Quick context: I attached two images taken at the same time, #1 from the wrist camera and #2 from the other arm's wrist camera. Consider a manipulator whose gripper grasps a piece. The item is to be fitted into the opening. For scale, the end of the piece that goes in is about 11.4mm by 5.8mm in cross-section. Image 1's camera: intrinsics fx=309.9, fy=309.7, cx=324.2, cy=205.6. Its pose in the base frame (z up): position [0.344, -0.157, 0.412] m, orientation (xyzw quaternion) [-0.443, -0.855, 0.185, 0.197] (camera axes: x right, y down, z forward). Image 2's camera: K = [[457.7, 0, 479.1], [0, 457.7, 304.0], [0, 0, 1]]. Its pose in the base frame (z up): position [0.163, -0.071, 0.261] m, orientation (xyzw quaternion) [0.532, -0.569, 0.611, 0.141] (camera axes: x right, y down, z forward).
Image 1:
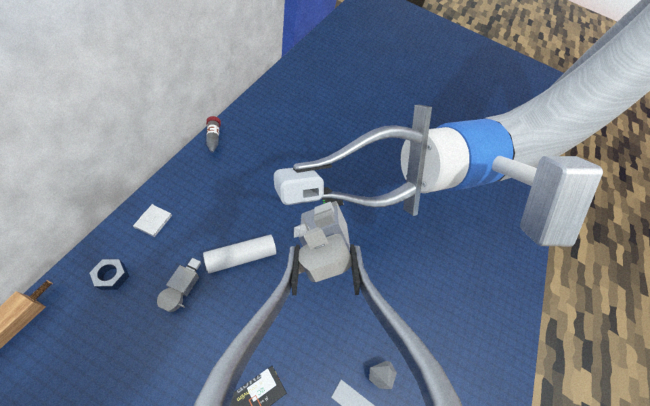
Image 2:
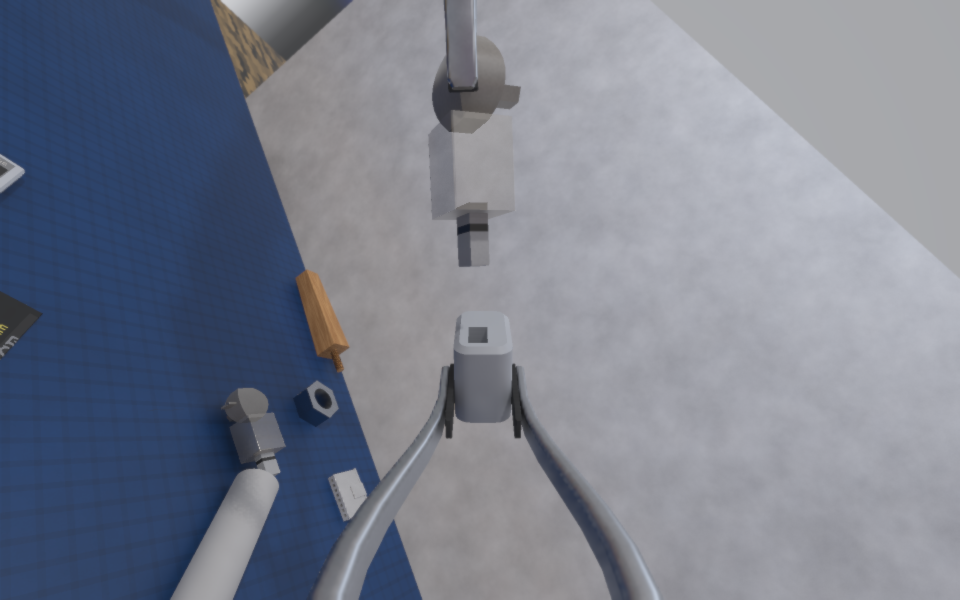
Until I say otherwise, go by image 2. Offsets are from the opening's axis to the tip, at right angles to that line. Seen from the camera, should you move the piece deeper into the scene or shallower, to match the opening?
Deeper
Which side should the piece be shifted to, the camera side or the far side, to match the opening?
The far side, 1.9 mm.
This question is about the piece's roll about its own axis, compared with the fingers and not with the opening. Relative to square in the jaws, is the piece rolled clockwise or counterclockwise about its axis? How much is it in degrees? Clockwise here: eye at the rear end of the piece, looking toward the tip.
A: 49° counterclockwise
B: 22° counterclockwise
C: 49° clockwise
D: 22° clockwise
B
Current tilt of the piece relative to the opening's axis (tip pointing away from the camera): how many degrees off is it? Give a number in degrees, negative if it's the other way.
-18
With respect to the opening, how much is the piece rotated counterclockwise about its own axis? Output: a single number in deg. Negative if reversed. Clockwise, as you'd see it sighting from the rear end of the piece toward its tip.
22
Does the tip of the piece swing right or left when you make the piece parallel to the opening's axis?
Left
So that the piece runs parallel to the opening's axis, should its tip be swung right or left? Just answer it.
Left
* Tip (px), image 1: [324, 207]
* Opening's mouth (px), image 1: [310, 192]
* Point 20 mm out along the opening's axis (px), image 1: [319, 203]
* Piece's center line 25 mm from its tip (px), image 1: [324, 227]
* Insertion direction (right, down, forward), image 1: [-0.32, -0.41, 0.85]
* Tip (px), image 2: [473, 266]
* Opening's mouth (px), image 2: [477, 334]
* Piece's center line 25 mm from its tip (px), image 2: [470, 183]
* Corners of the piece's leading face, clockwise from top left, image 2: [459, 267], [471, 266], [488, 265], [475, 266]
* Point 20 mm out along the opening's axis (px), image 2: [477, 277]
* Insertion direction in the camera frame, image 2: [0.00, 0.93, 0.38]
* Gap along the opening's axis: 24.3 mm
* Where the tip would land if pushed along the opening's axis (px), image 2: [474, 337]
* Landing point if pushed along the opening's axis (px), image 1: [313, 194]
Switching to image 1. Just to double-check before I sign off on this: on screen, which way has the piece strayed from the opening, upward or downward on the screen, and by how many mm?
Downward, 1.3 mm
